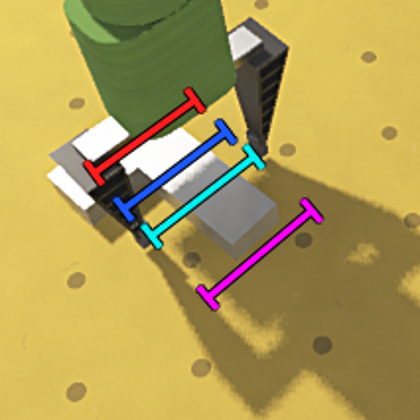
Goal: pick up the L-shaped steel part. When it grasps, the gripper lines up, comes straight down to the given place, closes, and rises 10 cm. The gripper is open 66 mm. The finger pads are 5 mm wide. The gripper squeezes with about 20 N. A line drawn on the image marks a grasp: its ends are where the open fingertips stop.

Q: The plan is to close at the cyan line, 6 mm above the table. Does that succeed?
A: Yes
